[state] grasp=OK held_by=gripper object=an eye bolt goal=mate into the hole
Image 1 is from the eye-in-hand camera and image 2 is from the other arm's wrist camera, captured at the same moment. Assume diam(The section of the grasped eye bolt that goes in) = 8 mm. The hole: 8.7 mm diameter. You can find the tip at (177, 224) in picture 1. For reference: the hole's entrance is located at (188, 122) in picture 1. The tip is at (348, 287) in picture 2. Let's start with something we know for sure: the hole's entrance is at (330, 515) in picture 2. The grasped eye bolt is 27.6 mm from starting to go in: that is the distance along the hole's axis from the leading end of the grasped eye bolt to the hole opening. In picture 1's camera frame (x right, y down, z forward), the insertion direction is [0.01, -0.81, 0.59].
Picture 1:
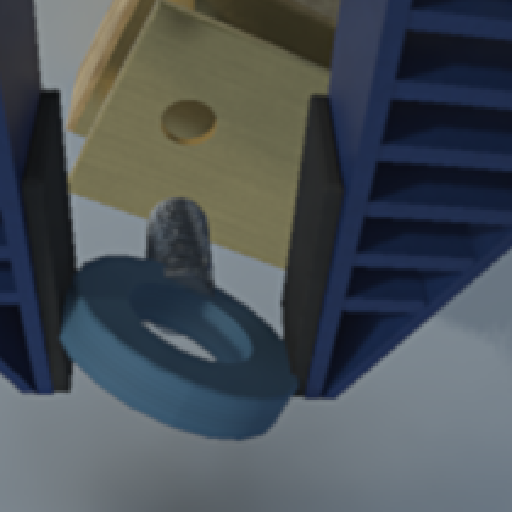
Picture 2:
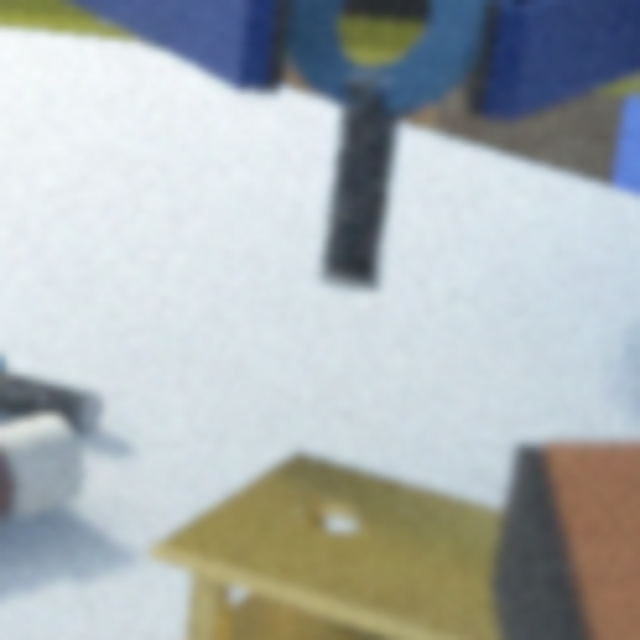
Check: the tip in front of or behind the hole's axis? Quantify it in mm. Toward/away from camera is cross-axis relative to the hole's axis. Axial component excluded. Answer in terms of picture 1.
2.8 mm in front

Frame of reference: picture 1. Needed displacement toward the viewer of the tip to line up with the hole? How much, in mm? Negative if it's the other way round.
-2.8

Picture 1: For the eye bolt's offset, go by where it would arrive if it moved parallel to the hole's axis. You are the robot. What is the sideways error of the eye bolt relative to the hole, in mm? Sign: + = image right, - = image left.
-1.2 mm

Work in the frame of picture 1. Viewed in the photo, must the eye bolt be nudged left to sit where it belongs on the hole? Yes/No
No

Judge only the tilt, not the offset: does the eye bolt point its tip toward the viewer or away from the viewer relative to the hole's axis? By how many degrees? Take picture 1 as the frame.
19.8° away

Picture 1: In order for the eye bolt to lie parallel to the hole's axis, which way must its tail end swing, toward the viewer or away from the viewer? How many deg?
19.8° away

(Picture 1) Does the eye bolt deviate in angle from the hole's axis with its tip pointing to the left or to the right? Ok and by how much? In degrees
1.1° left
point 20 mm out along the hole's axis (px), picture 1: (187, 204)
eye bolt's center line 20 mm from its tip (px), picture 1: (179, 288)
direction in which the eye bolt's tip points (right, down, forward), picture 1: [-0.02, -0.56, 0.83]
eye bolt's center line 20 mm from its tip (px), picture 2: (370, 118)
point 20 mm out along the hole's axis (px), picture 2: (350, 358)
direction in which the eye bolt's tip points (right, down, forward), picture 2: [-0.13, 0.99, -0.02]
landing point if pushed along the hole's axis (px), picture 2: (320, 505)
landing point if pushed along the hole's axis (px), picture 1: (180, 107)

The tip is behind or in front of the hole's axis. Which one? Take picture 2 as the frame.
behind

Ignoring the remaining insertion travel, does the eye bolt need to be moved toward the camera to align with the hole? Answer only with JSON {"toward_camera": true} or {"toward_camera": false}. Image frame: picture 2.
{"toward_camera": true}
